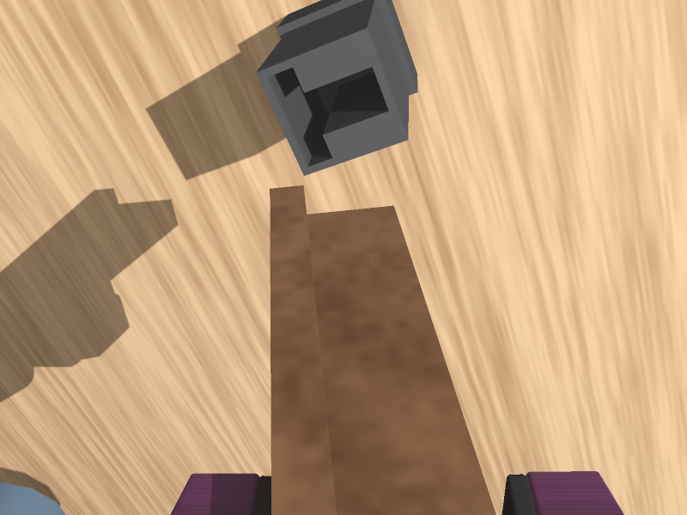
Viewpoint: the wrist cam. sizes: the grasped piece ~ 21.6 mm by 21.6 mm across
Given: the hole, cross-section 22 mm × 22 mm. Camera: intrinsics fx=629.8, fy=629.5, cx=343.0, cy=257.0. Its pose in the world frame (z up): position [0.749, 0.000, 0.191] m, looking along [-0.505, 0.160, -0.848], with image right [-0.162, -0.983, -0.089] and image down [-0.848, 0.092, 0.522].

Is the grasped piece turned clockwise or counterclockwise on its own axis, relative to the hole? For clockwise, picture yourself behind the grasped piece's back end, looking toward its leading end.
clockwise
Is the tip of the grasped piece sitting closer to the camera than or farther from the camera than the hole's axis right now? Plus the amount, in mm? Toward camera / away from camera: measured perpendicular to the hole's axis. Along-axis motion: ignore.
farther, 11.8 mm
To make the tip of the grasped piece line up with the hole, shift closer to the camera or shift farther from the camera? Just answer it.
closer
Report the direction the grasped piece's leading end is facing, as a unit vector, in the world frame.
[0.08, 0.18, -0.98]
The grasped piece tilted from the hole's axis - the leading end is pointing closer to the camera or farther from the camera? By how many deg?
closer, 0.2°
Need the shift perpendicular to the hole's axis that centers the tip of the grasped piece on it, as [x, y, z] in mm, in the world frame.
[13.5, 1.4, 0.0]
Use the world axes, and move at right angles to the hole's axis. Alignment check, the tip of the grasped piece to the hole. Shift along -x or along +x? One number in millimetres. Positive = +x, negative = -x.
13.5
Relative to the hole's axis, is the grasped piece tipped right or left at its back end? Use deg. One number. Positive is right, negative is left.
11.1
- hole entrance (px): (333, 106)
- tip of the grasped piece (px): (335, 232)
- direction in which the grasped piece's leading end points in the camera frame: [-0.10, -0.56, 0.82]
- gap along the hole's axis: 32.3 mm
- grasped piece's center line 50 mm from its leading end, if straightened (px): (293, 440)
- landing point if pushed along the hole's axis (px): (349, 163)
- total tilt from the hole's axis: 11.1°
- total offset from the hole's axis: 13.6 mm
